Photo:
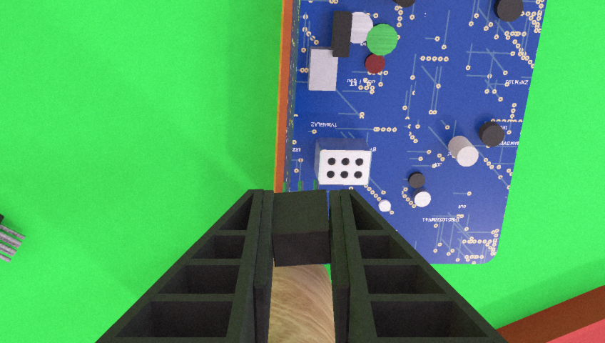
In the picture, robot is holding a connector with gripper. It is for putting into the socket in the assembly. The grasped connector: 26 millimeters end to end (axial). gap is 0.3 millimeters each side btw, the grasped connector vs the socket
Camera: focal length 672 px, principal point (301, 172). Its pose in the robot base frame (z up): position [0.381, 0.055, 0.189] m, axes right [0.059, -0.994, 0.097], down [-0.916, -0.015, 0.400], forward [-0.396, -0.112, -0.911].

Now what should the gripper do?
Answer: Swing the connector's tail end 6° to the right, pivoting on its tip. Twist it 8° clockwise, as seen from its tail end. Shift the connector 1.15 cm to the right and 0.37 cm further from the camera. Then slide it straight in.
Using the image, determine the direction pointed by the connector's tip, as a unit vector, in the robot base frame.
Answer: [0.04, -0.09, -0.99]
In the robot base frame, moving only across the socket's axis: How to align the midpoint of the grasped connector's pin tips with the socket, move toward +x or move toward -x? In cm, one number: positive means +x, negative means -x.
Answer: 0.04
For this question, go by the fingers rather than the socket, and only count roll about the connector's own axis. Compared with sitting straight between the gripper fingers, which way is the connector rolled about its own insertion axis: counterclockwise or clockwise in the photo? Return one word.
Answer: counterclockwise
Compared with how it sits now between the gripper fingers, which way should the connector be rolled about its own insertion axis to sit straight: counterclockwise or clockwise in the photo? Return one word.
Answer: clockwise
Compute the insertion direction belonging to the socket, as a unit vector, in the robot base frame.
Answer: [0.00, 0.00, -1.00]
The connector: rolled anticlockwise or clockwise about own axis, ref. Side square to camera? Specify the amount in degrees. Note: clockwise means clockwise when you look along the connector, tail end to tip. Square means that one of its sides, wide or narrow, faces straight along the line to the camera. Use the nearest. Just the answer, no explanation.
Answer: Anticlockwise, 5°
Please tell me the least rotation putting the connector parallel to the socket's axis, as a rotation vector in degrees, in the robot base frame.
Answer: [5, 2, 0]
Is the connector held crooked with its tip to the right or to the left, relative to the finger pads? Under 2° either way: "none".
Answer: none
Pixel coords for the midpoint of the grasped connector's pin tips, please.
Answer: (301, 189)
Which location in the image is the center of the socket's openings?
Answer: (345, 168)
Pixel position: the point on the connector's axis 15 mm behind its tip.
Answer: (301, 222)
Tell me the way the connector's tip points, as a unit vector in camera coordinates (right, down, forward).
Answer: [0.00, -0.44, 0.90]
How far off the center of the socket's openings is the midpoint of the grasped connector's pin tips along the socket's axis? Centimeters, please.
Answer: 1.19 cm
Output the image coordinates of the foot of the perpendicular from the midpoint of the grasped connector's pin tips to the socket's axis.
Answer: (353, 188)
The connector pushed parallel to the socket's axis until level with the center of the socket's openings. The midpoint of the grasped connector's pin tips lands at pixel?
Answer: (296, 169)
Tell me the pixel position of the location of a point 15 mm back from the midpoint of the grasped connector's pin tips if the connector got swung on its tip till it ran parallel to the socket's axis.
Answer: (308, 219)
